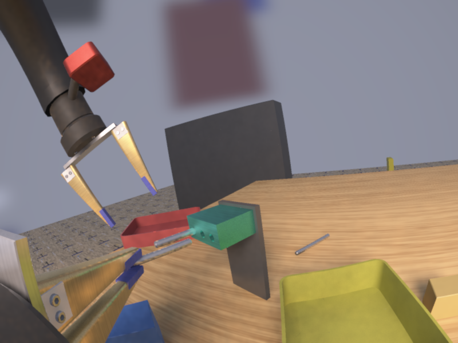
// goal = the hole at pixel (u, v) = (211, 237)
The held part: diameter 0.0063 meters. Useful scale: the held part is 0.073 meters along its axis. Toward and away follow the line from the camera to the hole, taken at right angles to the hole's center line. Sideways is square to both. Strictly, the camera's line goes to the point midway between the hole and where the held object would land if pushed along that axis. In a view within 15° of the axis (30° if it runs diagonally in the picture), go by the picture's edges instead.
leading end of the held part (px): (190, 241)
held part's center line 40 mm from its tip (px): (148, 257)
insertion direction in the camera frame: [0.76, -0.19, 0.62]
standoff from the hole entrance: 12.4 mm
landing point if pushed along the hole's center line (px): (202, 236)
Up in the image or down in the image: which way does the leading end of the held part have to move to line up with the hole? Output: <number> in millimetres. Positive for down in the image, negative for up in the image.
4.0
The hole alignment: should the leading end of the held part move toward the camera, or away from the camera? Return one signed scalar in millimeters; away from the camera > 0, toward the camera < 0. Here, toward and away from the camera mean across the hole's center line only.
-14.8
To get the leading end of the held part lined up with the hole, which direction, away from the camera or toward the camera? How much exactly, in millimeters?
toward, 14.8 mm
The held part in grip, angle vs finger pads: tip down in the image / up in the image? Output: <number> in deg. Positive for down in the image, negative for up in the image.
-11.0
